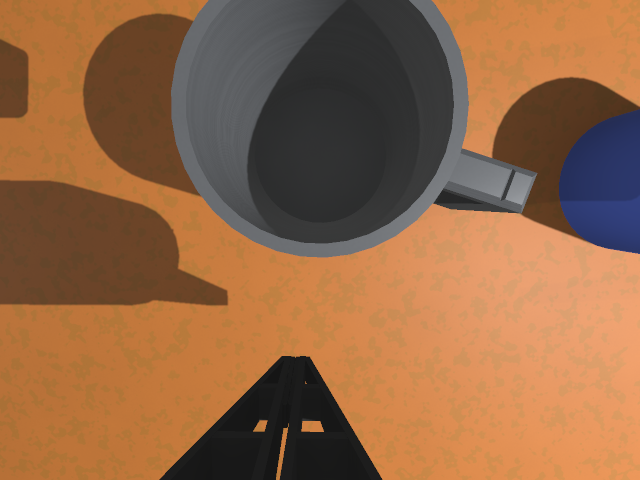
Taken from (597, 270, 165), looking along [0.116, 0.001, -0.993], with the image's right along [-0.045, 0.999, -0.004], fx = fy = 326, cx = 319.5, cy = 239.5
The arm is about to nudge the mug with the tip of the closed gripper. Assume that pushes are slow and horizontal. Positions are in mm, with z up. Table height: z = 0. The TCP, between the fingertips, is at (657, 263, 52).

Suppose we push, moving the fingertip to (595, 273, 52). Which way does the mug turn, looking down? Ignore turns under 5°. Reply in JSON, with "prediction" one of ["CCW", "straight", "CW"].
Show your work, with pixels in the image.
The push goes from (295, 365) to (329, 196).
In the image, it goes mostly up.
The center of mass is at (335, 150). Projected to the push's height, it's at (337, 143).
The push's line passes through the center of mass.
Pushing up, through the center of mass, slides it with almost no turn.
Answer: {"prediction": "straight"}
